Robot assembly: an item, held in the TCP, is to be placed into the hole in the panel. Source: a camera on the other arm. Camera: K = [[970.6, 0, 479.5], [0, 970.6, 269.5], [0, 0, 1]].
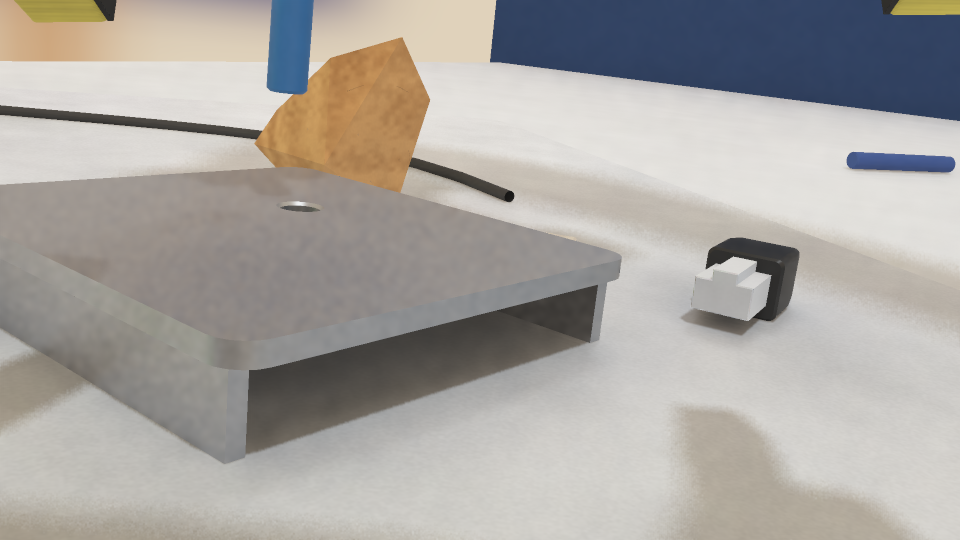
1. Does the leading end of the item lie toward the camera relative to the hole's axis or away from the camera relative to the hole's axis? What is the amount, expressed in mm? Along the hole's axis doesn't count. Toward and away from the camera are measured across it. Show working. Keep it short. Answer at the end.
Tip at [286, 92], hole at [300, 206]
Gap along the axis ≈ 21.0 mm
Pushed straight in, it lands at [281, 201]
Its miss has a component of 4.3 px away from the camera
Scale that way ≈ 1.06 px/mm
Offset = 4.3 / 1.06 = 4.1 mm
=> Away, 4.1 mm
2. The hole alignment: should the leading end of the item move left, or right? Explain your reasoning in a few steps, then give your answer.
Tip at [286, 92], hole at [300, 206]
Gap along the axis ≈ 21.0 mm
Pushed straight in, it lands at [281, 201]
Its miss has a component of 19.6 px left
Scale that way ≈ 5.29 px/mm
Offset = 19.6 / 5.29 = 3.7 mm
=> Right
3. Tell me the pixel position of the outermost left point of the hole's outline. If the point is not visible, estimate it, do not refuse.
[279, 205]
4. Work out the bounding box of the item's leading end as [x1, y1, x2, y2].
[269, 89, 303, 94]
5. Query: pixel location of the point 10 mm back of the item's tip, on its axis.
[290, 38]
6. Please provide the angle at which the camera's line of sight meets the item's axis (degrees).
85 degrees
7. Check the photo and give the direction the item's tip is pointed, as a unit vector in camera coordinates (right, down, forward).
[-0.12, 0.96, 0.25]
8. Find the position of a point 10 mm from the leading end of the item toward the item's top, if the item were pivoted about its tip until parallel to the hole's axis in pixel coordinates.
[289, 37]
